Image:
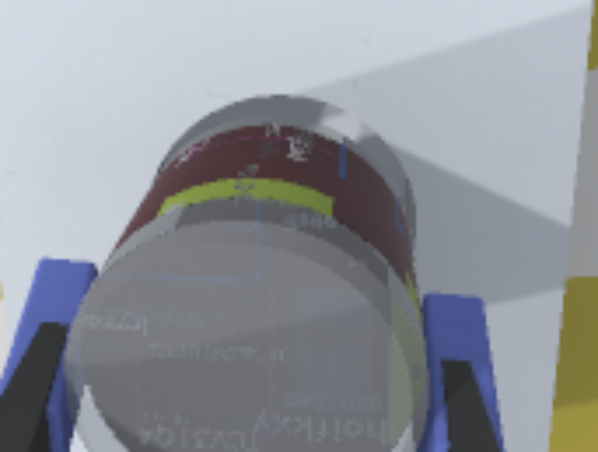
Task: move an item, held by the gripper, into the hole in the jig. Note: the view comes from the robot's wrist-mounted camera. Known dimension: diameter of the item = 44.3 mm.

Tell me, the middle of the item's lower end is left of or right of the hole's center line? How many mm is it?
left, 0.7 mm
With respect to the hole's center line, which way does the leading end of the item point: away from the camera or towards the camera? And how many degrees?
0°
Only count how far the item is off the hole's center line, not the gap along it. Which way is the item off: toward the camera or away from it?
Away from the camera, 1.1 mm.
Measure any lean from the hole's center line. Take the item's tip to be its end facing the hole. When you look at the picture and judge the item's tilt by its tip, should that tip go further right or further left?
The tip should go further left.
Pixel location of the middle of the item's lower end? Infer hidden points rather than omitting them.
(274, 243)
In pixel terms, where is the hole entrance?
(279, 227)
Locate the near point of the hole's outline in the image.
(292, 95)
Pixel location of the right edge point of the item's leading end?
(396, 256)
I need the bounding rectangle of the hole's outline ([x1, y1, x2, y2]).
[147, 96, 415, 346]
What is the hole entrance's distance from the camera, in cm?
17.2 cm
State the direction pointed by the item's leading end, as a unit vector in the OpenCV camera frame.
[0.13, -0.35, 0.93]
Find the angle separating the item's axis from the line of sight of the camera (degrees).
22°
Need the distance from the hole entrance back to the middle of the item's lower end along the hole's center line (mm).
4.8 mm
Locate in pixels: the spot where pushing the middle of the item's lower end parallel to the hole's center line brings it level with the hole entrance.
(275, 232)
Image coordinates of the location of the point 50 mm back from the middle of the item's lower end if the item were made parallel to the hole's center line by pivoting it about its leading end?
(258, 401)
